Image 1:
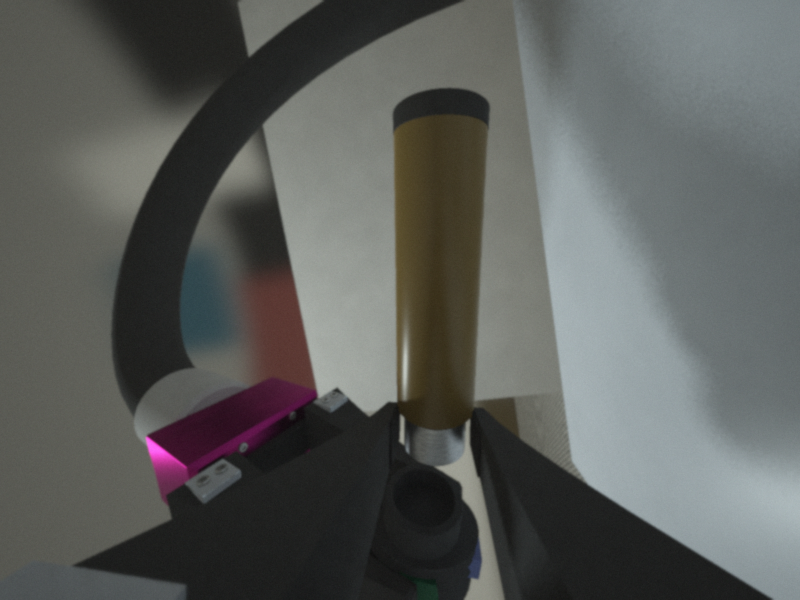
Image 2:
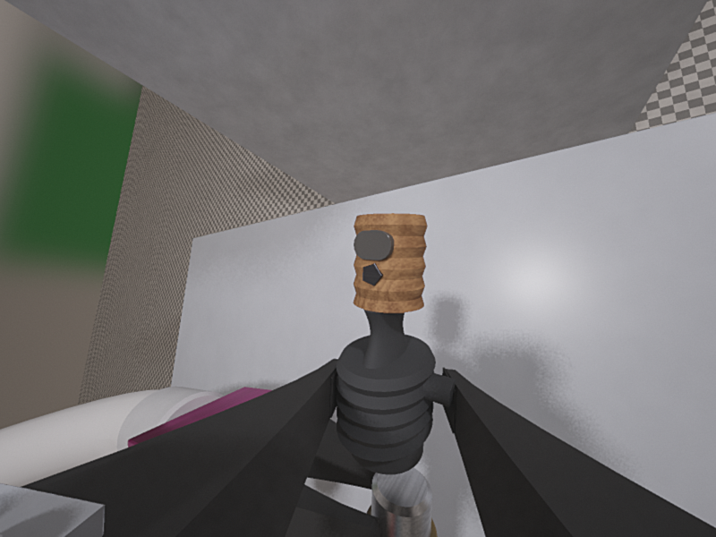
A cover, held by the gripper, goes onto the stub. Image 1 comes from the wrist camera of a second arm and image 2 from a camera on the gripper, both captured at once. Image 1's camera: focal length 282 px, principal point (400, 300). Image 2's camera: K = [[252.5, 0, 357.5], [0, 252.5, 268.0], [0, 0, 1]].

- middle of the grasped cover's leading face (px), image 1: (424, 495)
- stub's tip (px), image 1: (434, 446)
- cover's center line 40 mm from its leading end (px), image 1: (416, 566)
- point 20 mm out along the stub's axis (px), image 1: (433, 486)
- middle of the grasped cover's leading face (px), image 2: (385, 440)
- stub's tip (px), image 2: (401, 482)
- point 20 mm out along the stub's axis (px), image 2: (403, 437)
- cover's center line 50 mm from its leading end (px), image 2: (387, 327)
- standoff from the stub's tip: 17.9 mm
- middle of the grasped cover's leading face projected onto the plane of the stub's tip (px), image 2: (383, 481)
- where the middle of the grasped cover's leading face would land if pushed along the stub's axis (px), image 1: (424, 457)
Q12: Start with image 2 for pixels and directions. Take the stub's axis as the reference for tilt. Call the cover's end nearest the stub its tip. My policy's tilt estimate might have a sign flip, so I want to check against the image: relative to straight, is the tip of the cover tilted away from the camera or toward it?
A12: The tip is tilted away from the camera.
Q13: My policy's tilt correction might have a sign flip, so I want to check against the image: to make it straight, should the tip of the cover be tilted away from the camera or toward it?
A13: The tip should be tilted toward the camera.
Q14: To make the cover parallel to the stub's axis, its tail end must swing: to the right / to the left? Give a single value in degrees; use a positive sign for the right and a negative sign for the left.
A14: 0
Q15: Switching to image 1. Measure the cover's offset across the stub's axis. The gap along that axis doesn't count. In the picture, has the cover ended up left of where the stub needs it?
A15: Yes
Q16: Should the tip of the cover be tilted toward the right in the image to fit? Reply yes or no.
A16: no
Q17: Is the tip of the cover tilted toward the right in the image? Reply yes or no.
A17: yes
